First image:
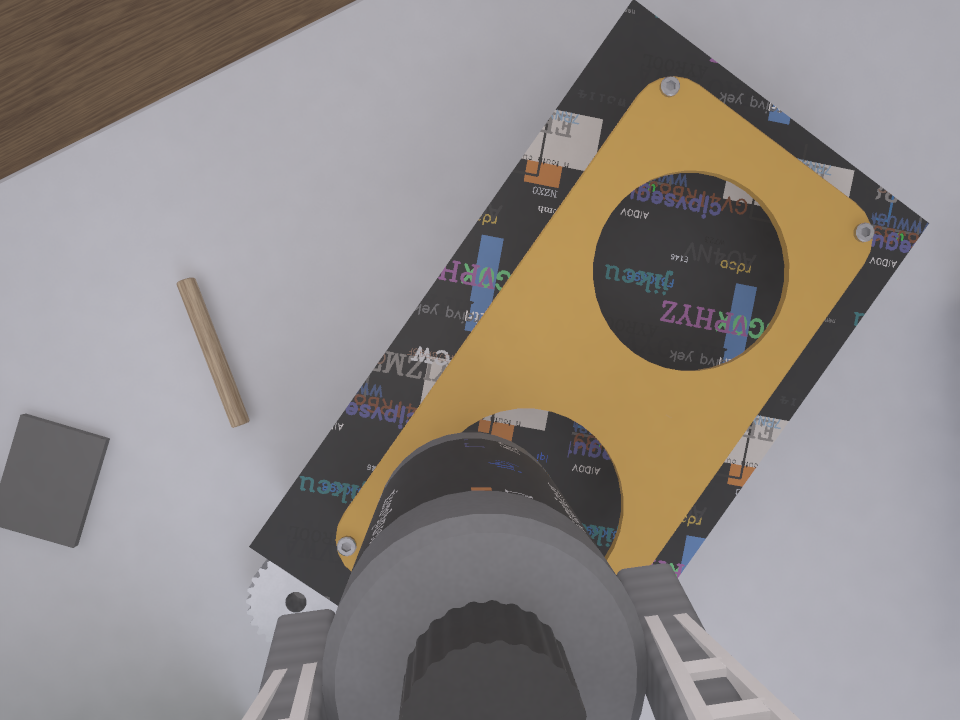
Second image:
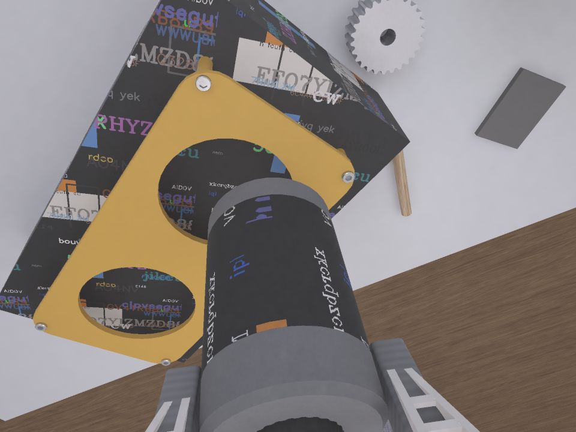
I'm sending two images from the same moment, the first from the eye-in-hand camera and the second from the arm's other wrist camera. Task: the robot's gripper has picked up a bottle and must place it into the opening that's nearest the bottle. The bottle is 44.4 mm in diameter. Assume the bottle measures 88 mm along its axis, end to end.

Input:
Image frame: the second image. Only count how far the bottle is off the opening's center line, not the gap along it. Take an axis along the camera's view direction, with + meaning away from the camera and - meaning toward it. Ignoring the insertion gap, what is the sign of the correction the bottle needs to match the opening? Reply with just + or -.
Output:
-
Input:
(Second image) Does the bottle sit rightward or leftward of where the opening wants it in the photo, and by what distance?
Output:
Rightward, 15.2 mm
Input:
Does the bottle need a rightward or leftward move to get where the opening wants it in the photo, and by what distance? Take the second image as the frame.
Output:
Leftward, 15.2 mm
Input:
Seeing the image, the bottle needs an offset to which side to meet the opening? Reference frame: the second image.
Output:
The left
